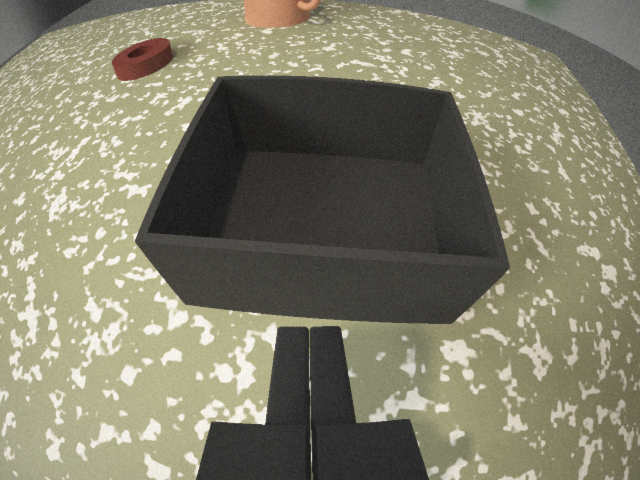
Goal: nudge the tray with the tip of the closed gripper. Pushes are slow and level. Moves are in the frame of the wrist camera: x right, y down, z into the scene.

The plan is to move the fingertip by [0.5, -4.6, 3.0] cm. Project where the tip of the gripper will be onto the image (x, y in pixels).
[324, 210]

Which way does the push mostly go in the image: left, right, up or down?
up

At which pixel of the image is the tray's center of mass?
[326, 196]

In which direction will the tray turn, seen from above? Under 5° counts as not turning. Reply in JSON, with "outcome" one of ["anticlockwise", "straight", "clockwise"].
{"outcome": "straight"}
